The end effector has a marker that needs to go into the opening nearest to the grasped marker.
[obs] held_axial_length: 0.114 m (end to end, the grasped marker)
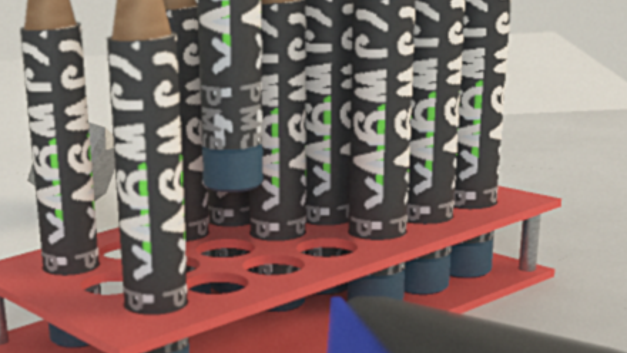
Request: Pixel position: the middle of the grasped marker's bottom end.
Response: (233, 185)
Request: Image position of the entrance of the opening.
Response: (225, 248)
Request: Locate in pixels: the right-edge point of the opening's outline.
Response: (254, 247)
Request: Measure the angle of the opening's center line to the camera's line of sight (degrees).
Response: 71°
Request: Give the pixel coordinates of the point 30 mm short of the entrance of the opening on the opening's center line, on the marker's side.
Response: (222, 140)
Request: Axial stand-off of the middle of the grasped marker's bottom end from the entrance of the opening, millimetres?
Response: 19 mm
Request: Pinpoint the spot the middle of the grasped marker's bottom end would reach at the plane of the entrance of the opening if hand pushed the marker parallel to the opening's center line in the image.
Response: (234, 255)
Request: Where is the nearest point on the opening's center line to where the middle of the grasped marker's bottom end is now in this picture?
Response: (223, 179)
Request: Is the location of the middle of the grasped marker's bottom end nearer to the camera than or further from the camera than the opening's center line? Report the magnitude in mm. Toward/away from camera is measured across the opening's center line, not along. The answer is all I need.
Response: nearer, 6 mm
